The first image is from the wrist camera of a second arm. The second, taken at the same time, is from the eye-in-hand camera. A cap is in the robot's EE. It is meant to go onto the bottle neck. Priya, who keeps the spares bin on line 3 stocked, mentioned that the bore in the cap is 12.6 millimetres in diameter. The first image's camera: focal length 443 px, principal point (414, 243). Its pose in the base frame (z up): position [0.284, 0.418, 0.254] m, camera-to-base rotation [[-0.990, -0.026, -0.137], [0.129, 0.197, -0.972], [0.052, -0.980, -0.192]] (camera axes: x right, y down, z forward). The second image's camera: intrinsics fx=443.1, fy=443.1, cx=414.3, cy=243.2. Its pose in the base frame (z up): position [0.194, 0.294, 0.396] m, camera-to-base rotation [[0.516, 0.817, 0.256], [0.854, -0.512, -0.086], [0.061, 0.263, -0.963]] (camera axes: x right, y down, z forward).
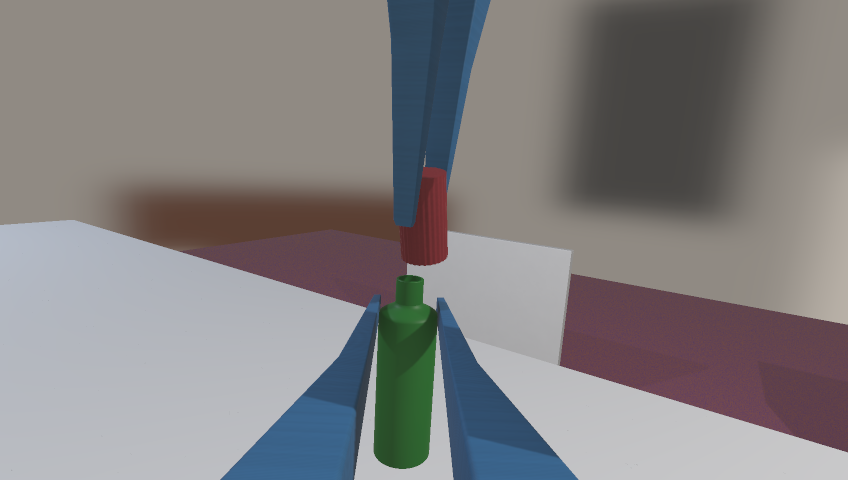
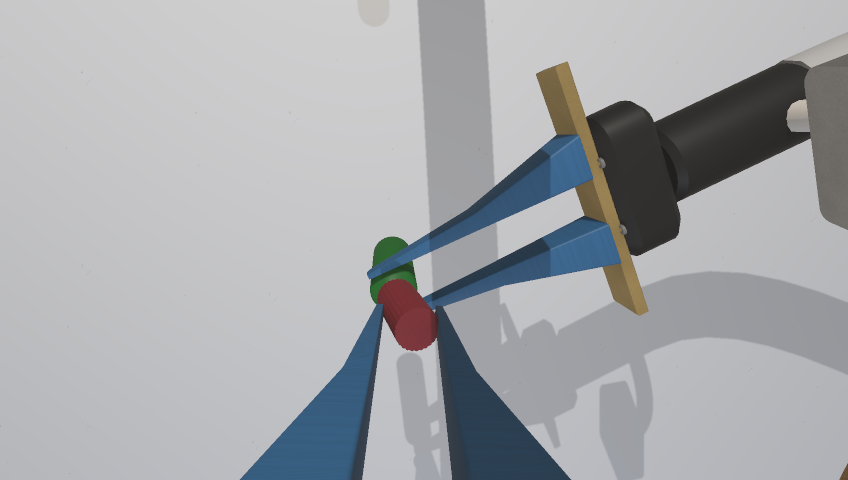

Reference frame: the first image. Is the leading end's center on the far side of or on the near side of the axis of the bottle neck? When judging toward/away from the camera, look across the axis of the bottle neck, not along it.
Near side
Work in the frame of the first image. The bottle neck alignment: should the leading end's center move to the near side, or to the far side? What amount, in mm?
3.0 mm to the far side
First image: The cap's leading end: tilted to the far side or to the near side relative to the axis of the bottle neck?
Far side
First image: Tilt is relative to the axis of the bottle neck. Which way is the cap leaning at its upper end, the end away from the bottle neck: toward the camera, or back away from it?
Toward the camera
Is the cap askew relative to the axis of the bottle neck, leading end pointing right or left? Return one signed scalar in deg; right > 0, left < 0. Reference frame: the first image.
5
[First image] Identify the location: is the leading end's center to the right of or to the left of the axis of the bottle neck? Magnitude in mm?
4.9 mm right
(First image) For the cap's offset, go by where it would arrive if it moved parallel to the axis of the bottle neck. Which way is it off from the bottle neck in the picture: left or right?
Right
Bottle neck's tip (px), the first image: (410, 278)
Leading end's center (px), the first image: (424, 255)
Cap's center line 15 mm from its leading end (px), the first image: (422, 217)
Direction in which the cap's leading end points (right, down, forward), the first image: [0.05, 0.92, 0.39]
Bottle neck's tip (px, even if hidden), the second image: (394, 301)
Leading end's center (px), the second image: (396, 297)
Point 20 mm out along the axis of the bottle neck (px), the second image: (395, 319)
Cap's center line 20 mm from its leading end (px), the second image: (409, 316)
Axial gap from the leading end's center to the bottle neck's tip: 9.9 mm
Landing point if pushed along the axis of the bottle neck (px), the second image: (396, 289)
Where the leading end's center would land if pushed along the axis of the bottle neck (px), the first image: (422, 281)
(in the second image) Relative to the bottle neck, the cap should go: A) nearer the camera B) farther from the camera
B
